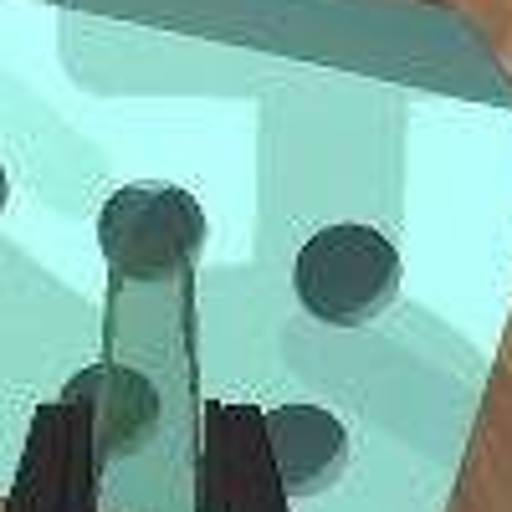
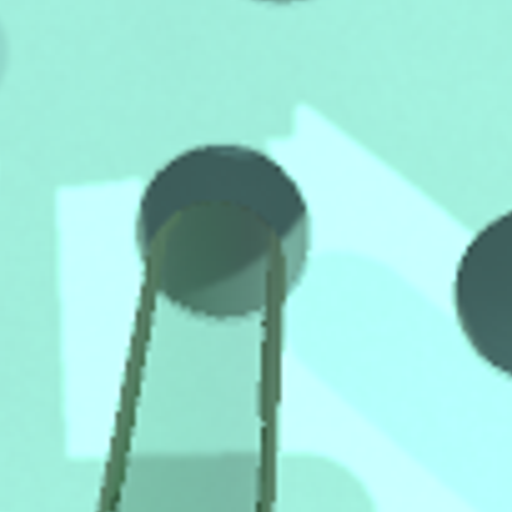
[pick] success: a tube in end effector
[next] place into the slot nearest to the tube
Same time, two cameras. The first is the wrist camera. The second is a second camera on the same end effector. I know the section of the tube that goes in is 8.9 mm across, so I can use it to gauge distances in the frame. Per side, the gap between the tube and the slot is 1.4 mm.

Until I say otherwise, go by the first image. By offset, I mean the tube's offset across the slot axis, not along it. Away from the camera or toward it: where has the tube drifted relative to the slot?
Away from it
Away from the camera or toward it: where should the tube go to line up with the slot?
Toward it
